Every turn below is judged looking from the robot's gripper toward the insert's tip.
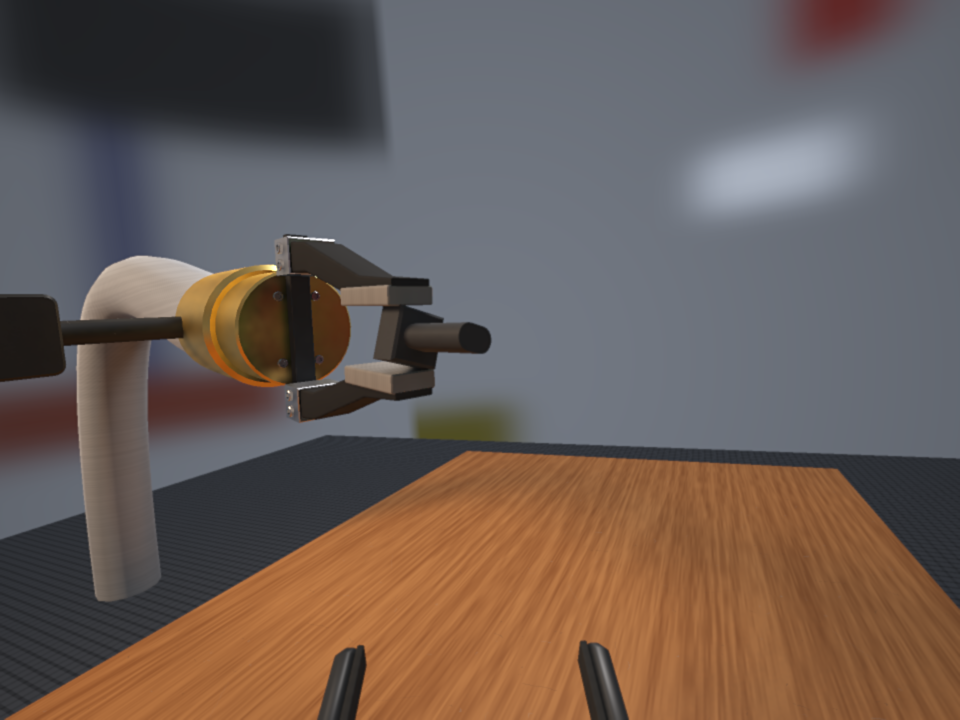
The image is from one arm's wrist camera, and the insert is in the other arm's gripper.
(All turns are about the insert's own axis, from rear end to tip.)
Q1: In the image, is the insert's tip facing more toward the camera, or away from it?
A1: Toward
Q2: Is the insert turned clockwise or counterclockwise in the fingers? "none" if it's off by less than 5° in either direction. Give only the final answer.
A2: Counterclockwise
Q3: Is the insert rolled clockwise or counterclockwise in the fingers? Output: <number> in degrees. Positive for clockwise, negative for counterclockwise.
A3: -16
